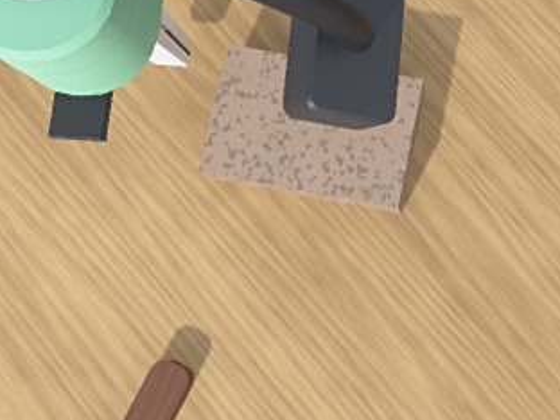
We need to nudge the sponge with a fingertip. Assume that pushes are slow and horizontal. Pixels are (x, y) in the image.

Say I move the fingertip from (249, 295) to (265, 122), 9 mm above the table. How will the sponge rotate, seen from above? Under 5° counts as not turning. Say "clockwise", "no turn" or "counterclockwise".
clockwise
